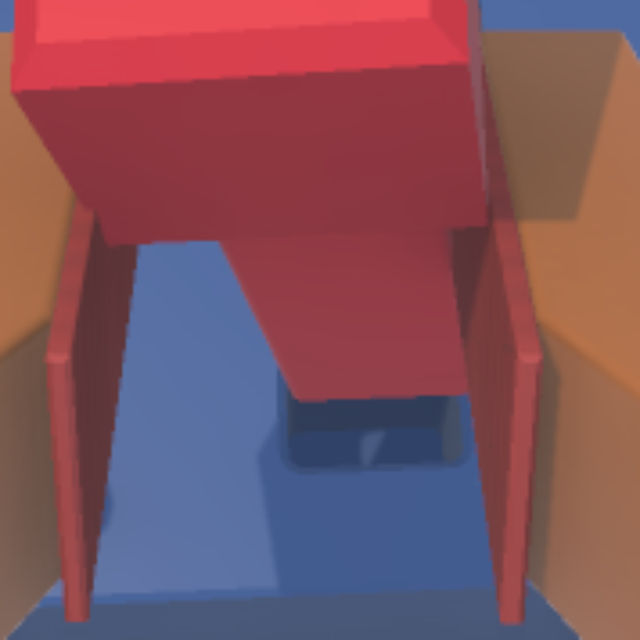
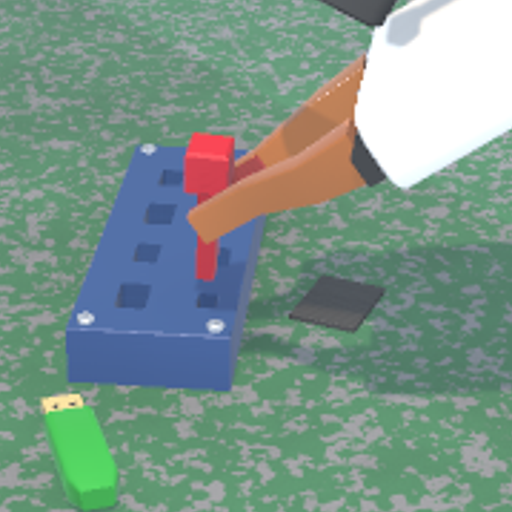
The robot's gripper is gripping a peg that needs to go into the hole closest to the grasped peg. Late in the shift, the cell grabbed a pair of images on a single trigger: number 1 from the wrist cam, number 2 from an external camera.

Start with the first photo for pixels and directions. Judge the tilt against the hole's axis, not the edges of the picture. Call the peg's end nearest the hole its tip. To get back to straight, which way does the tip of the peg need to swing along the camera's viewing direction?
Toward the camera

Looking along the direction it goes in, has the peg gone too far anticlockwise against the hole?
No

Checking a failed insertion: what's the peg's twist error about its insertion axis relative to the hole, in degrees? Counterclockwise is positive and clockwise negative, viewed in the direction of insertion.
-3°

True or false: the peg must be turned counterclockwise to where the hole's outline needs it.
True

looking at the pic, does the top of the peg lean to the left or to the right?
left
